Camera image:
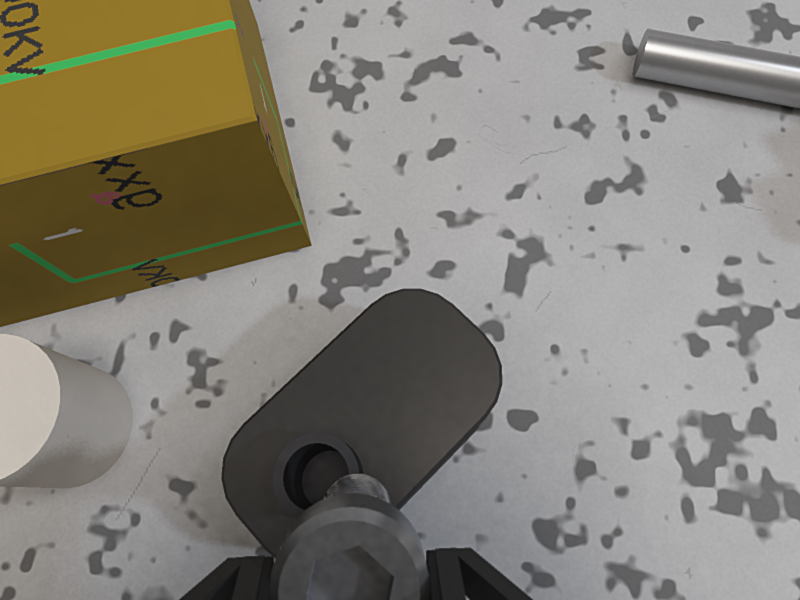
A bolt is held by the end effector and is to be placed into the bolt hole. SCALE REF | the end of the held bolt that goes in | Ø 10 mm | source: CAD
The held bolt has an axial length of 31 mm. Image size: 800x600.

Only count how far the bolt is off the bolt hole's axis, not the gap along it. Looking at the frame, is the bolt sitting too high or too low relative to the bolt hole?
Too low
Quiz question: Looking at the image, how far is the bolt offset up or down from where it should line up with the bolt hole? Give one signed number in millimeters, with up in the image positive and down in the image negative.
-4.5 mm
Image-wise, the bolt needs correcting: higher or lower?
Higher
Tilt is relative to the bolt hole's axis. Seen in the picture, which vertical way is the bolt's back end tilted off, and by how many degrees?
Down, 14°
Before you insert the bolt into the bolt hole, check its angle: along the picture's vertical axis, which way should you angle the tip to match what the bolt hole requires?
Down
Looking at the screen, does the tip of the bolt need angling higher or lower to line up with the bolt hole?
Lower
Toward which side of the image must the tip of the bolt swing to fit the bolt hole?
Right
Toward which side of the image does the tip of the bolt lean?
Left
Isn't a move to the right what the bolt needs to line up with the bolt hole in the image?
No
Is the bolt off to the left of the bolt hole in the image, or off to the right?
It's off to the right.
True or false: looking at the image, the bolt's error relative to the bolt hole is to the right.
True
